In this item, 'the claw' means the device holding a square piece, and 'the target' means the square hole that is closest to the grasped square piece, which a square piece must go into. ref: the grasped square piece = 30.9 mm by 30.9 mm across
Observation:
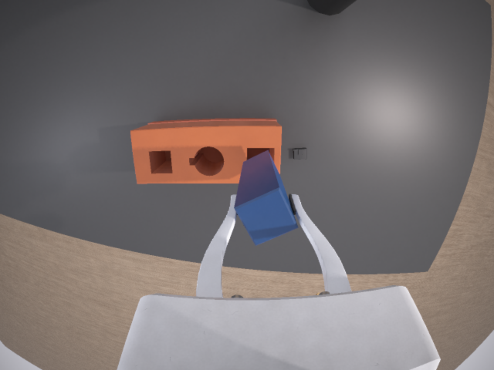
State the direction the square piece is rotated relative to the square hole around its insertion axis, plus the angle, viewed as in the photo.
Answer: counterclockwise, 27°
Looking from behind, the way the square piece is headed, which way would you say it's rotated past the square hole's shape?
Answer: Counterclockwise.
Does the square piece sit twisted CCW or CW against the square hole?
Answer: It sits twisted 27° CCW.
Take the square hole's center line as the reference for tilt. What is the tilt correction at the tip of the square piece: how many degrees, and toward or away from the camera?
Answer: 3° toward the camera
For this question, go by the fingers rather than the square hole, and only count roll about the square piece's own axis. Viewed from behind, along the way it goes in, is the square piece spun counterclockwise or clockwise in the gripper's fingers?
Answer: counterclockwise
